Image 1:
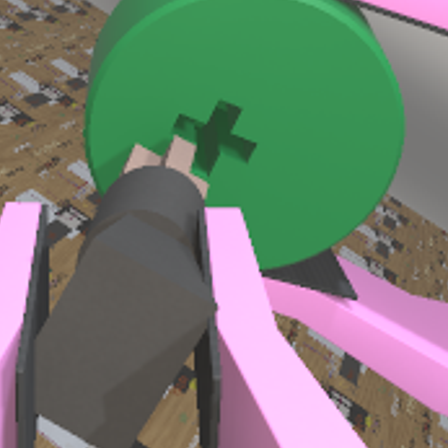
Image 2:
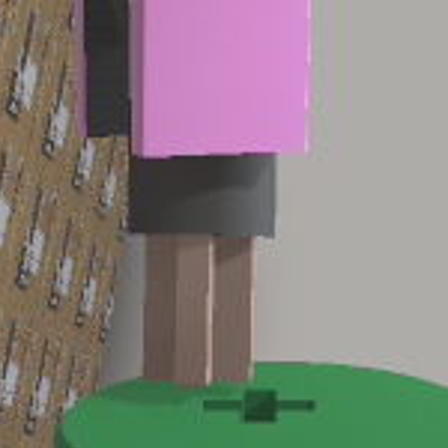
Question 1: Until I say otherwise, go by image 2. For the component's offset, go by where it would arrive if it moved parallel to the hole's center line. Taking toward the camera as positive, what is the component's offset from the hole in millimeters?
-4.9 mm
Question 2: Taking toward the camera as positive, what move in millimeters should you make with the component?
4.9 mm
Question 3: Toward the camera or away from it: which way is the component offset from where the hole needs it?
Away
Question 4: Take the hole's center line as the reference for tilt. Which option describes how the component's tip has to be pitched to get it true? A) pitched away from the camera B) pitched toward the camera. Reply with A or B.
A
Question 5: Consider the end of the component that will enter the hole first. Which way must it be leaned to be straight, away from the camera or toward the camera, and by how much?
Away from the camera, 10°
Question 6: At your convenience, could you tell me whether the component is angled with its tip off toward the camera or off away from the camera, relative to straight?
Toward
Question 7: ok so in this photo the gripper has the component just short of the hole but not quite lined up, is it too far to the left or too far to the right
too far to the left
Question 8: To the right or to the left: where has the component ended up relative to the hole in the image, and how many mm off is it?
To the left, 7.1 mm
